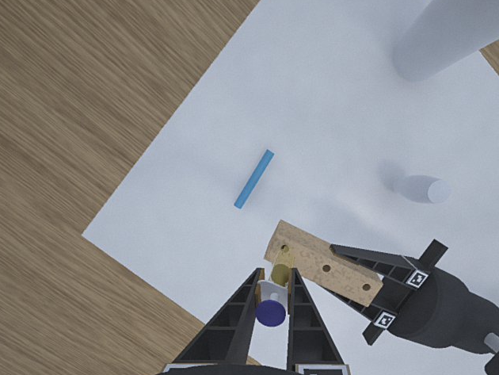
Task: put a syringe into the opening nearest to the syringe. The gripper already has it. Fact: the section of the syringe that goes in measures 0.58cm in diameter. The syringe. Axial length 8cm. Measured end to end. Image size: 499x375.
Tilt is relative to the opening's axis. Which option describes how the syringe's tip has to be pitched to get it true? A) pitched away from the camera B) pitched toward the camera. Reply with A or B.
A

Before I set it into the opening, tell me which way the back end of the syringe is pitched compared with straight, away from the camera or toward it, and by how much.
Away from the camera by 3.0°

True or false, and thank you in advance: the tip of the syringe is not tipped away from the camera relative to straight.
True

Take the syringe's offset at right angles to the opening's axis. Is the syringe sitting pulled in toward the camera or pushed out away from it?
Pulled in toward the camera, 2 mm.

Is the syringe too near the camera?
Yes

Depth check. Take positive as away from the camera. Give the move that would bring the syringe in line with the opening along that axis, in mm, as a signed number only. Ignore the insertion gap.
+2

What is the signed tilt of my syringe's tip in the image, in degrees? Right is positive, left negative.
2.6°

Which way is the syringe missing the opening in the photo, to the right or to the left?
It's missing it to the right.

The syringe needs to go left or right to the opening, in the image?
Left

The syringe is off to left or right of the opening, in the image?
Right
